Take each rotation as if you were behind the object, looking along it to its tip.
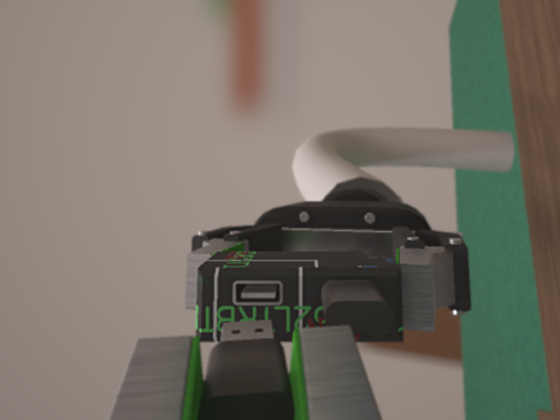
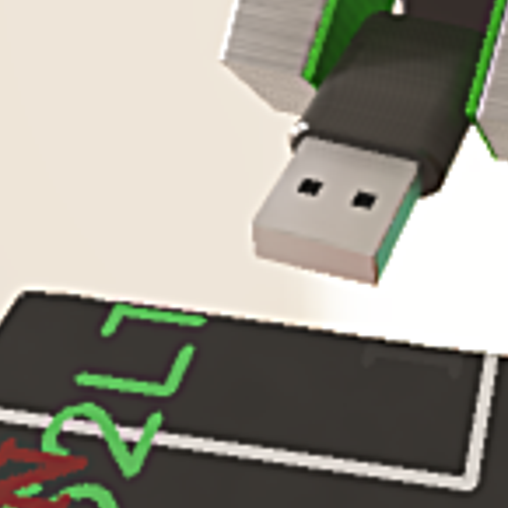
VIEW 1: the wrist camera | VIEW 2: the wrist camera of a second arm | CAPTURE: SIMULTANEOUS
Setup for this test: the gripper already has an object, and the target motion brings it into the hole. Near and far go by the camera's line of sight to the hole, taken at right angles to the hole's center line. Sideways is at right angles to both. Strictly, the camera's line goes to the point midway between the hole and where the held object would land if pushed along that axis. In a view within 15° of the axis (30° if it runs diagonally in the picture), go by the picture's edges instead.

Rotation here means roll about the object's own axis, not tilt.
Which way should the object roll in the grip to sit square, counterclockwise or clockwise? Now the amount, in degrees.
0°
